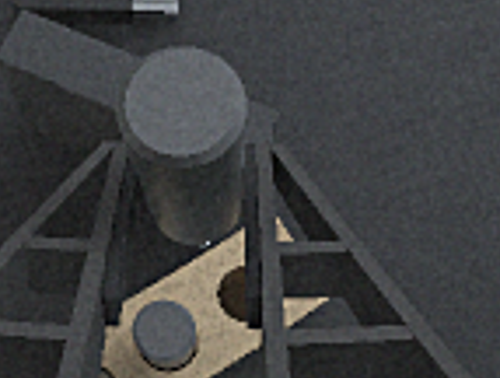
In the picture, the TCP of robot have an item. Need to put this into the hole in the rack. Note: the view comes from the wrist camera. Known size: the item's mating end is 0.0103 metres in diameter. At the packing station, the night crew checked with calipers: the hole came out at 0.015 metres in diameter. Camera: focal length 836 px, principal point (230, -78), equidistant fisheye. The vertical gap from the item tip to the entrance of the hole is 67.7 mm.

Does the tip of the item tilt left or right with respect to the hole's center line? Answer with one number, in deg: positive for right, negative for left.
3
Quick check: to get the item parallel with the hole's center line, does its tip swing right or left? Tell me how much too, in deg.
Left, 3°
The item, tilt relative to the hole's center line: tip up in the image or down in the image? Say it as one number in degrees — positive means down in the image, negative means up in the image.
1
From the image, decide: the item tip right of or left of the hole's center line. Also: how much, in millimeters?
Left, 12 mm
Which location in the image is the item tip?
(202, 241)
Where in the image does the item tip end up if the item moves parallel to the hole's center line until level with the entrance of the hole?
(197, 290)
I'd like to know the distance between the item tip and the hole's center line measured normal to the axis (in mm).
13 mm
